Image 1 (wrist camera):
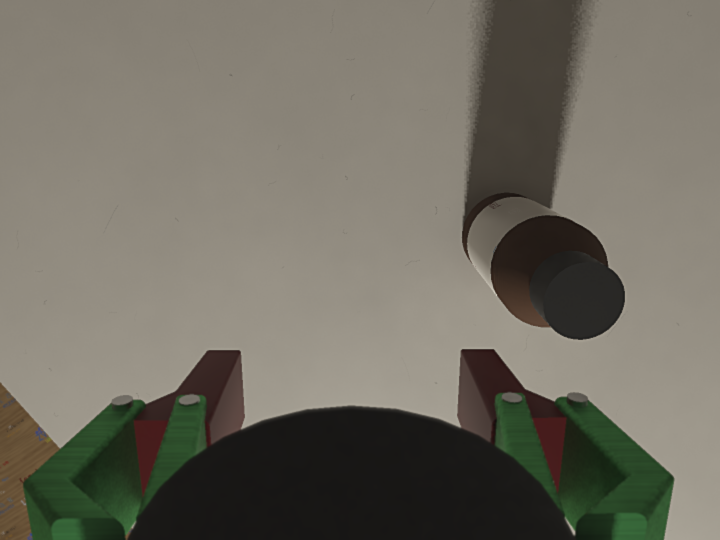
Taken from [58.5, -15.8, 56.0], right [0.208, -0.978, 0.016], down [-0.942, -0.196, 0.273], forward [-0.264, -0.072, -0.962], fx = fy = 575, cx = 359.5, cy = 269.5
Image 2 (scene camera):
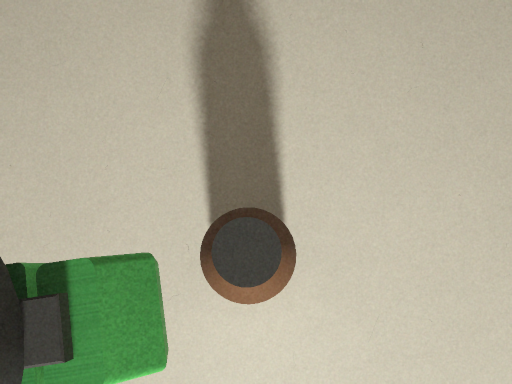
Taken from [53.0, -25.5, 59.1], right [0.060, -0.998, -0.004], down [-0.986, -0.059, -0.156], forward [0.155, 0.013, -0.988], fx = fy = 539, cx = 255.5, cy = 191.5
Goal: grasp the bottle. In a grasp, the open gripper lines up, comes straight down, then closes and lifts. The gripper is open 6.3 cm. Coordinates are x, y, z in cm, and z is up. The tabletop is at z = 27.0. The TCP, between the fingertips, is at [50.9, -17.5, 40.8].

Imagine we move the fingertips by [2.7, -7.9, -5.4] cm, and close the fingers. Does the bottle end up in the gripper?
Yes

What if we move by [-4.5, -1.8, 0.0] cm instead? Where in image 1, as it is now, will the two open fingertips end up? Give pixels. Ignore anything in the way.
[278, 524] and [477, 522]

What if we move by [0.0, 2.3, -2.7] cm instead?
[187, 334] and [376, 334]

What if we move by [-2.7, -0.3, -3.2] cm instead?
[255, 412] and [431, 411]

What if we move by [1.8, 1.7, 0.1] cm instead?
[193, 319] and [418, 318]
